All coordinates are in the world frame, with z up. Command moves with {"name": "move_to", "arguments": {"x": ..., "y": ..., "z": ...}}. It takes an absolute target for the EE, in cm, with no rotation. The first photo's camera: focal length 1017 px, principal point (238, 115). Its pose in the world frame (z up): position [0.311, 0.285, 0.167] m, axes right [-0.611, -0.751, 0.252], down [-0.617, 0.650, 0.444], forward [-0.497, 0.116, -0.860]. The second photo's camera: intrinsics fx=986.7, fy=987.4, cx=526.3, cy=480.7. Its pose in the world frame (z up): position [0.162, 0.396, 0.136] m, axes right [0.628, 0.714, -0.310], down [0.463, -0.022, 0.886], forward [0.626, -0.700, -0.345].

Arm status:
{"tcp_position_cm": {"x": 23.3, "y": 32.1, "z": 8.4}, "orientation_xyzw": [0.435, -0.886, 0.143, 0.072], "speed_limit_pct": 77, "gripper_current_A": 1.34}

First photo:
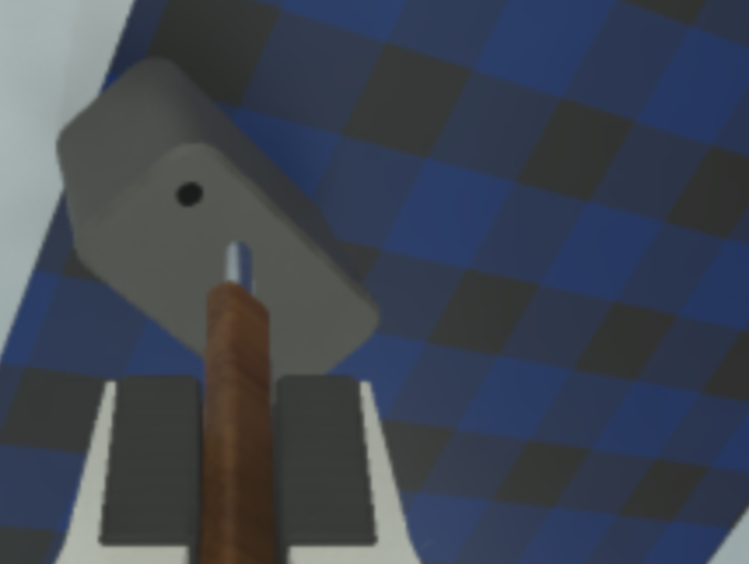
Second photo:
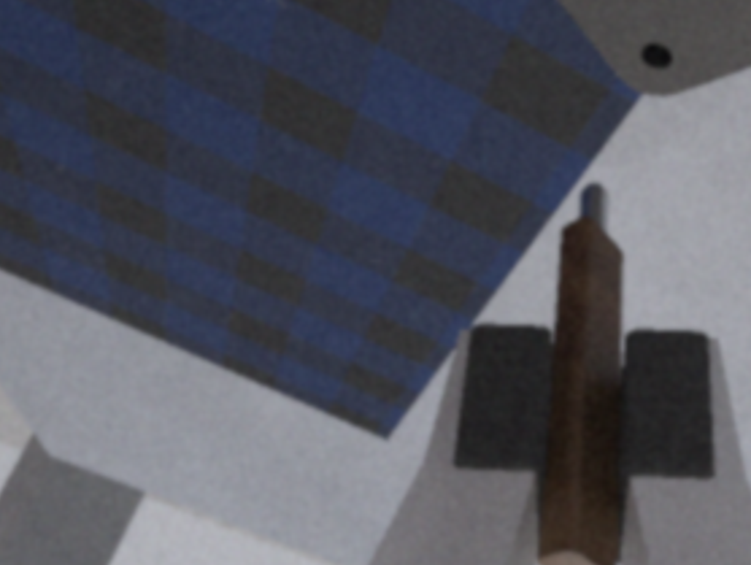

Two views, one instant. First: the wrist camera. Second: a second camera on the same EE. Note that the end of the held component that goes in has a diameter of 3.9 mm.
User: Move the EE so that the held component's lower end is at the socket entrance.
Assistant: {"name": "move_to", "arguments": {"x": 23.2, "y": 32.5, "z": 6.3}}

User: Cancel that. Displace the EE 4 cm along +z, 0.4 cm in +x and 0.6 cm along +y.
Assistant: {"name": "move_to", "arguments": {"x": 23.7, "y": 32.7, "z": 12.4}}
